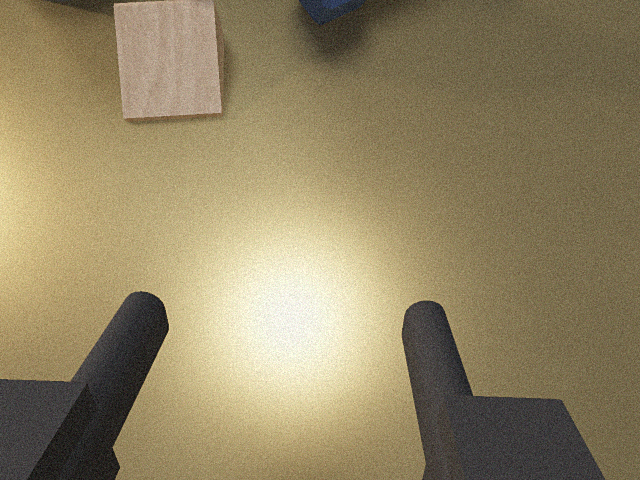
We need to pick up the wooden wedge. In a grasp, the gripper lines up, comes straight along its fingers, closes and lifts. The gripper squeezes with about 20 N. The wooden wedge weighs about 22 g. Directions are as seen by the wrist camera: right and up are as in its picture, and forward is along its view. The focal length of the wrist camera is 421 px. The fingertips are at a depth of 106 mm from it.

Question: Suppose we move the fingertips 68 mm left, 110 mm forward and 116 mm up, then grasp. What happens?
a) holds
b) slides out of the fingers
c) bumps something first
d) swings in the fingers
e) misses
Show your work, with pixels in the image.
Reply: Open fingertips: (114, 51) and (228, 53)
Their height above the table: 11 mm
Way in: clear.
The fingers overlap it by 11 mm from their tips.
Width at the pads: 50 mm
Once gripped, the pads press on it about 5° from head-on.
Weight: about 22 g
Center of mass: (172, 54)
The pads can hold that.
Answer: a
